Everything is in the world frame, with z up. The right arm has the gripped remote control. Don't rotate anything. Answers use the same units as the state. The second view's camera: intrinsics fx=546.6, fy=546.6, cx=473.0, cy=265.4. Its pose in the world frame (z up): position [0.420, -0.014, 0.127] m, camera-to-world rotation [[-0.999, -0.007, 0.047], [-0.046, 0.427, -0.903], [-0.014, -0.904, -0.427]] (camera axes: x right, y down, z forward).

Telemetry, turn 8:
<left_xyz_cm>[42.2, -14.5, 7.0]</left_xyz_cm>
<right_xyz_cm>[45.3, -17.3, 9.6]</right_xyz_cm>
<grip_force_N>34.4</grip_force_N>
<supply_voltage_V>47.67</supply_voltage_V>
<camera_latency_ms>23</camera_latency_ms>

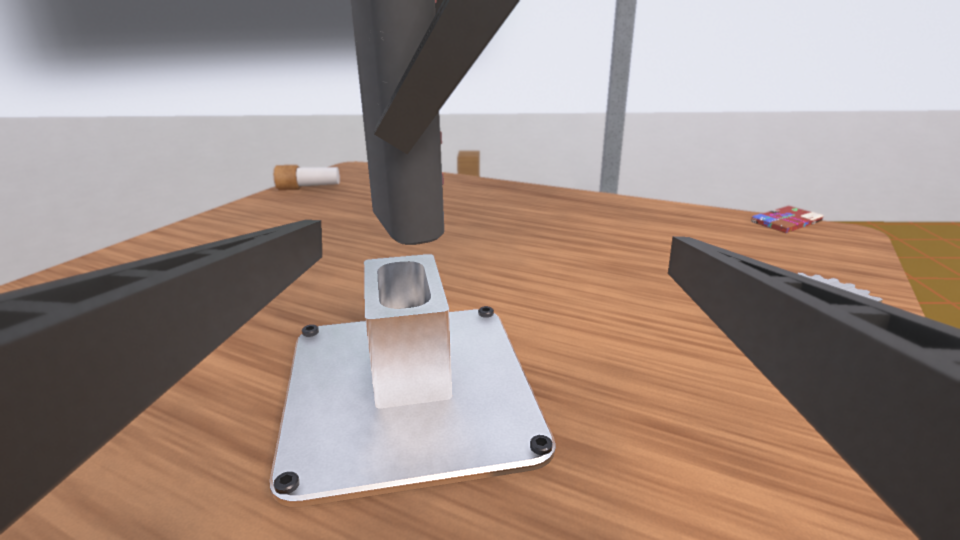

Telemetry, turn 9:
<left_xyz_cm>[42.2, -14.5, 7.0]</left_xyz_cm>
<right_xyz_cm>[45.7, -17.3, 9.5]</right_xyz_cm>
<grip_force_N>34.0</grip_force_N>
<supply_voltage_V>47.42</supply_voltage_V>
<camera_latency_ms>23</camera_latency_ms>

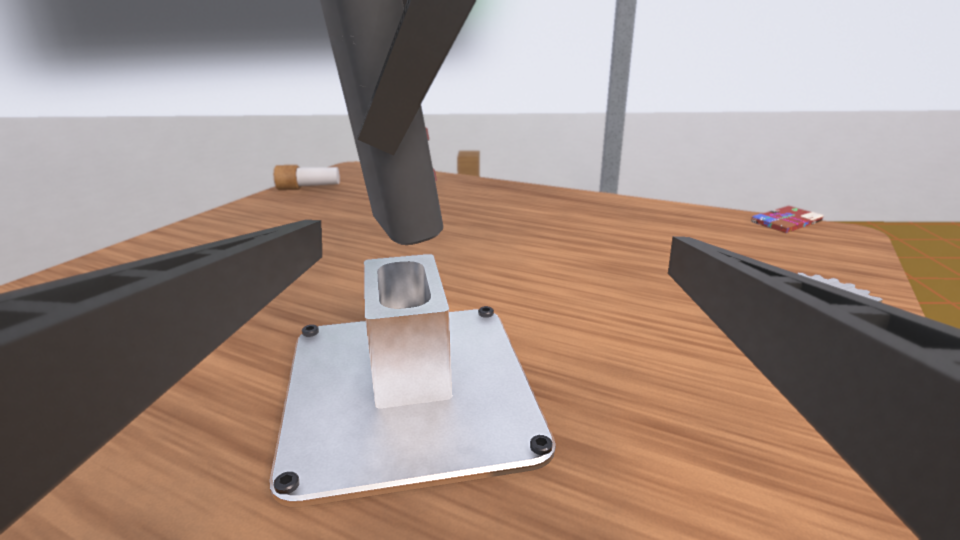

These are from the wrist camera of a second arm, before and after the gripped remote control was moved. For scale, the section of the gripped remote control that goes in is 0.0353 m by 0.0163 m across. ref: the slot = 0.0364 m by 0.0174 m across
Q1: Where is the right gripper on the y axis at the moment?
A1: -17.3 cm
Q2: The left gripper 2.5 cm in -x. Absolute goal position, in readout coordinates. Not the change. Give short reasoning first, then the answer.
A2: Now at [42.2, -14.5, 7.0]
Move by [-2.5, 0.0, 0.0]
x: 42.2 - 2.5 = 39.7
y: -14.5 + 0.0 = -14.5
z: 7.0 + 0.0 = 7.0
=> [39.7, -14.5, 7.0]
